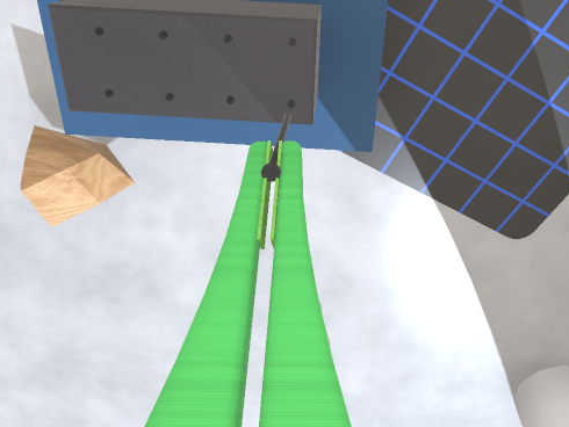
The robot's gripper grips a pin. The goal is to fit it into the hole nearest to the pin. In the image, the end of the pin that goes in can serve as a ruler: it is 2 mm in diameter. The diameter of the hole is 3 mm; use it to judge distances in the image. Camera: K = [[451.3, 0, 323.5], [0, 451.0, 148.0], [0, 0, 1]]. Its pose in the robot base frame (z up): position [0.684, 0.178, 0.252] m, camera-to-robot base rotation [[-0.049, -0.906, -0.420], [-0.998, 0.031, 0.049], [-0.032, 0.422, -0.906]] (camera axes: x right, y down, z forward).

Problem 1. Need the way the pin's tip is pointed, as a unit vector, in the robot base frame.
[0.00, 0.00, -1.00]

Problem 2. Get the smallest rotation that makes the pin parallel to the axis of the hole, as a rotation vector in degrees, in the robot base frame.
[0, 0, 0]

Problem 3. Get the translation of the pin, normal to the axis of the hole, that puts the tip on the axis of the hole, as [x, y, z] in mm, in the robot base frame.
[-0.4, 0.2, 0.0]

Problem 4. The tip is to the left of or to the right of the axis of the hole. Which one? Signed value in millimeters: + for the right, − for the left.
0.1

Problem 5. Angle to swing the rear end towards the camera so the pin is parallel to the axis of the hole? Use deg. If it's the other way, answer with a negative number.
0
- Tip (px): (288, 112)
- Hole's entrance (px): (291, 103)
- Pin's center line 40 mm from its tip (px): (271, 171)
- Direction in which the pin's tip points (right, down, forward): [0.03, -0.42, 0.91]
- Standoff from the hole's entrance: 9.2 mm
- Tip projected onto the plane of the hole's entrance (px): (291, 102)
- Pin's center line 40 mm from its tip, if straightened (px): (271, 171)
